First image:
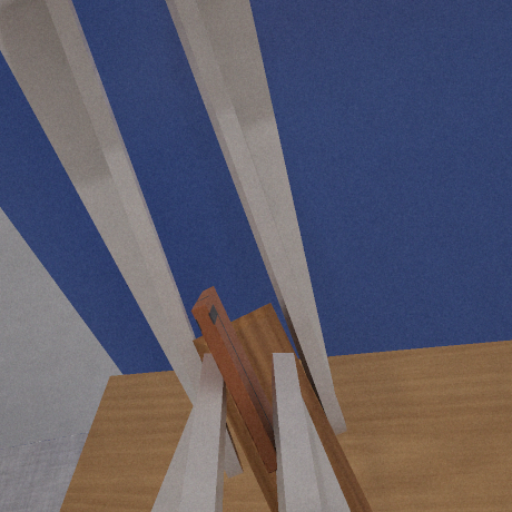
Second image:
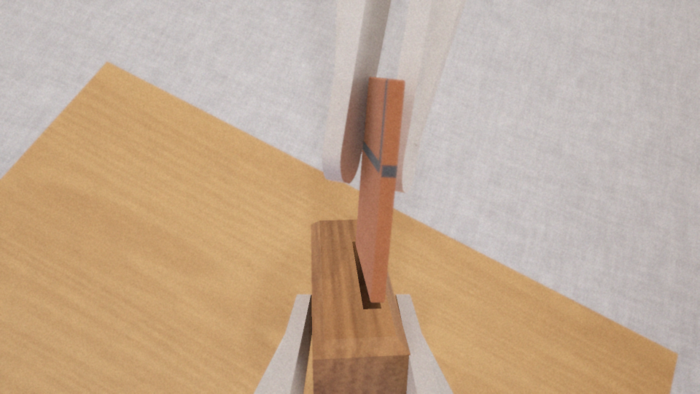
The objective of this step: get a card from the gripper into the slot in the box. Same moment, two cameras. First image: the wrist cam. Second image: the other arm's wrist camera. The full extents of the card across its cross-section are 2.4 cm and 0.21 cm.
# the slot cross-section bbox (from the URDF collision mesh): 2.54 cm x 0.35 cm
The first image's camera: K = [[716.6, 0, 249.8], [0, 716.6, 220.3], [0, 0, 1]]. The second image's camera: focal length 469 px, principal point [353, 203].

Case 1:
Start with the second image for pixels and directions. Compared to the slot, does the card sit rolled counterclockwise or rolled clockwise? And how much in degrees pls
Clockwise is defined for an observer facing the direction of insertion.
0°
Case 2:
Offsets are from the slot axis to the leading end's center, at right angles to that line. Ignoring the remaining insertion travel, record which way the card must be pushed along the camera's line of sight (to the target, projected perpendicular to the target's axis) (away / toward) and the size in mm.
Away, 17.0 mm
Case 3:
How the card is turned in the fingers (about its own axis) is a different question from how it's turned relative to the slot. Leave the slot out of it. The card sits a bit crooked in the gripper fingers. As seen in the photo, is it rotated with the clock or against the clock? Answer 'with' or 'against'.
against
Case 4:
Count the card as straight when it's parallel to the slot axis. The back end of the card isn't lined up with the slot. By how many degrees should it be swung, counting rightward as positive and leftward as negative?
-3°
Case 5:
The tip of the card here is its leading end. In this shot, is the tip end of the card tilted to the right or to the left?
It's tilted to the left.
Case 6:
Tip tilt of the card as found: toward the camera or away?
As found, the tip is tilted 10° toward the camera.
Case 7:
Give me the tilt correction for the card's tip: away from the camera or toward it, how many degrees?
Away from the camera, 10°
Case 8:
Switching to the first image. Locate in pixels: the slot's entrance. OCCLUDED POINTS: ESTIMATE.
[269, 437]
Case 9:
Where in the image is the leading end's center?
[237, 349]
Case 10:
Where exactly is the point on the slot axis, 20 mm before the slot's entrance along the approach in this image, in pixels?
[272, 448]
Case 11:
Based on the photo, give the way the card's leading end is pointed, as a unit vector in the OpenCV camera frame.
[-0.02, 0.02, 1.00]
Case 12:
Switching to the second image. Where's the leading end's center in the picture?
[367, 269]
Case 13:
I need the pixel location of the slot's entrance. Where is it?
[365, 271]
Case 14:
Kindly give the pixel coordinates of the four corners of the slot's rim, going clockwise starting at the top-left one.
[352, 241], [366, 241], [381, 308], [363, 309]
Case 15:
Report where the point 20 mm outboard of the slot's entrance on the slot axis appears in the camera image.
[367, 186]
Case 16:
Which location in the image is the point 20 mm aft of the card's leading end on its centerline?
[377, 155]
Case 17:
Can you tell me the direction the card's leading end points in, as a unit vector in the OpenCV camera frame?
[-0.07, 0.96, 0.27]
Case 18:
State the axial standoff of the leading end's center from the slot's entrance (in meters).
0.0118 m
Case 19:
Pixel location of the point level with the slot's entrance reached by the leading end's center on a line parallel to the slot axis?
[366, 324]
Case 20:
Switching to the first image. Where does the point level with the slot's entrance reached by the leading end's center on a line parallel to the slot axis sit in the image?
[238, 351]
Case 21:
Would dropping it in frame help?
Yes
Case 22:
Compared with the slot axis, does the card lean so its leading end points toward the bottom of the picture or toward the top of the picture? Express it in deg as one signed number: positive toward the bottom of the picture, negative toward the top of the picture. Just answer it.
-11
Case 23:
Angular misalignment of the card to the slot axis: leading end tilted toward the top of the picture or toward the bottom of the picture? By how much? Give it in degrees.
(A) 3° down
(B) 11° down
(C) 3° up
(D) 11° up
D
